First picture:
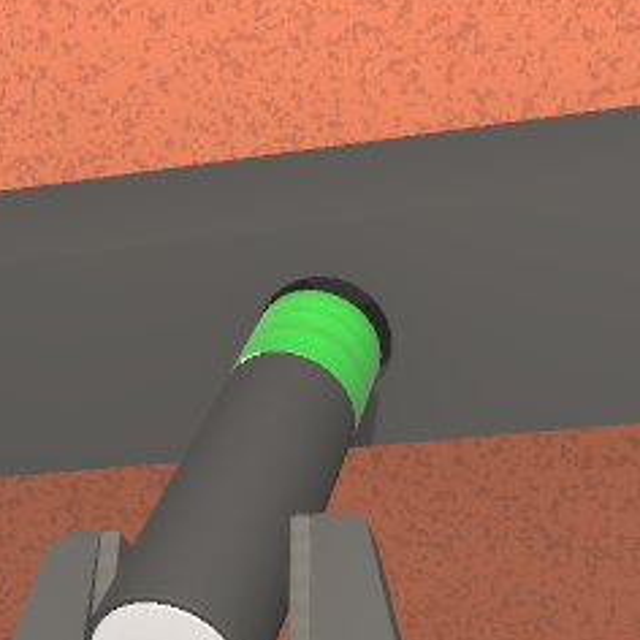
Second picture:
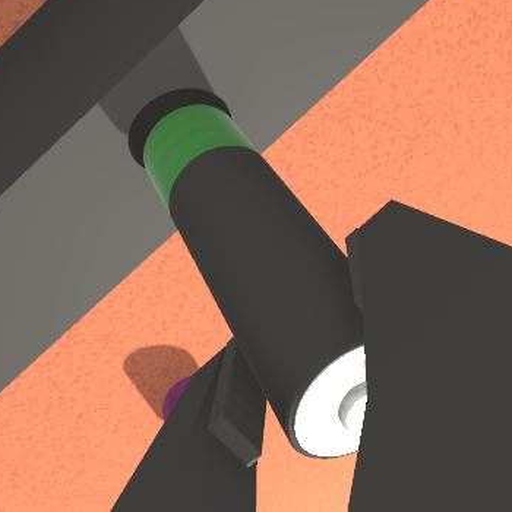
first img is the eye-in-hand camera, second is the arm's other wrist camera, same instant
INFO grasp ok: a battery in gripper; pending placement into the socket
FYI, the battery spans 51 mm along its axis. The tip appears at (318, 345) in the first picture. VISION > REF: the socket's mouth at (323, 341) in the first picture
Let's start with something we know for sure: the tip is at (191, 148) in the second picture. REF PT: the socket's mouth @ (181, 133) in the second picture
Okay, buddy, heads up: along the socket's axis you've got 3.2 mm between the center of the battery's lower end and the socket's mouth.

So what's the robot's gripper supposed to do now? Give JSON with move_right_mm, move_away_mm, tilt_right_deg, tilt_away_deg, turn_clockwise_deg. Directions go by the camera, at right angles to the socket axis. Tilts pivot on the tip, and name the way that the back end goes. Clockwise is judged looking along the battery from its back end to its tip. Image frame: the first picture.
{"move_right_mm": 0.4, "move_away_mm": 0.8, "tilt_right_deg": 4, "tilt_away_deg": -9, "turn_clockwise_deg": 0}

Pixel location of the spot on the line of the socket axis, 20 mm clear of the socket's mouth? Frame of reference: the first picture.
(299, 420)

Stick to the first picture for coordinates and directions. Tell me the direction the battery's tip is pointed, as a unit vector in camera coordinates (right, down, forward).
[0.28, -0.34, 0.90]

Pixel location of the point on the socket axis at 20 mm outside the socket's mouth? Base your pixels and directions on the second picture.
(223, 223)

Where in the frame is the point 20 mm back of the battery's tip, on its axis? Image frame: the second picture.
(240, 220)

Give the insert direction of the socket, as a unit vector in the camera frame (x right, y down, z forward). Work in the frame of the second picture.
[-0.40, -0.56, 0.72]

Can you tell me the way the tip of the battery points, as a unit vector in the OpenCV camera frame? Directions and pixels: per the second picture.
[-0.43, -0.41, 0.80]

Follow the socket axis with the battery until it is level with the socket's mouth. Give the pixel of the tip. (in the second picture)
(185, 135)

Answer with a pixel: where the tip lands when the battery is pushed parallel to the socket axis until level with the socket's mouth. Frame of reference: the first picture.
(322, 334)

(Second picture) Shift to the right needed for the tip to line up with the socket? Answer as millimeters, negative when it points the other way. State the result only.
-0.4

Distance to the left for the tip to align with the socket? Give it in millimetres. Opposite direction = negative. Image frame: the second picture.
0.4
